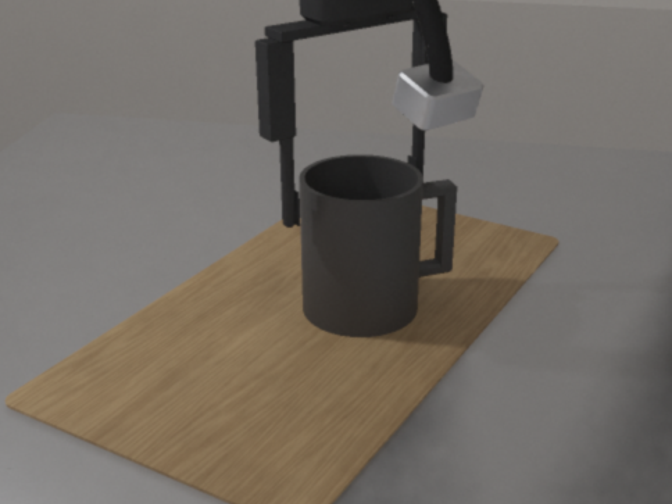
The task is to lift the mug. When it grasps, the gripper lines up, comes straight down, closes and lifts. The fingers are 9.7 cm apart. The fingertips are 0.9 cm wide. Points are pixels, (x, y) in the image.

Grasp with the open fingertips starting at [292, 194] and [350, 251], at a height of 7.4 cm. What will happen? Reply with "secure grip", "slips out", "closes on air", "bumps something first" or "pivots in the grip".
slips out
